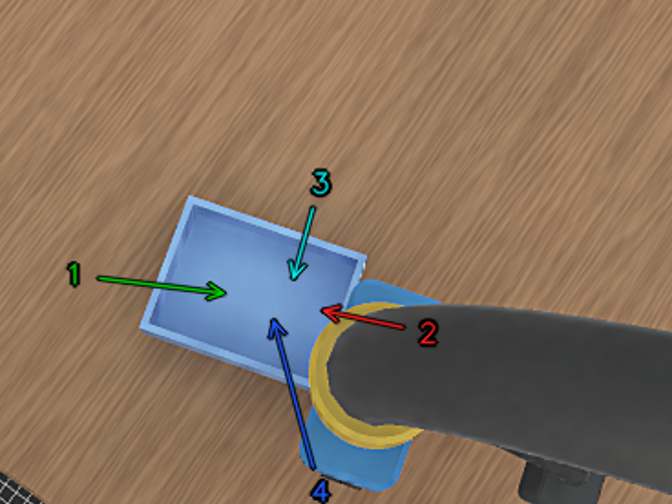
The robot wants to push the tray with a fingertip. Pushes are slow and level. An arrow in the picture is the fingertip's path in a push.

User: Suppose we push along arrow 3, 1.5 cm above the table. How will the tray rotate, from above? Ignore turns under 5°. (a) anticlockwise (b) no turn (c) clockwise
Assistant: c
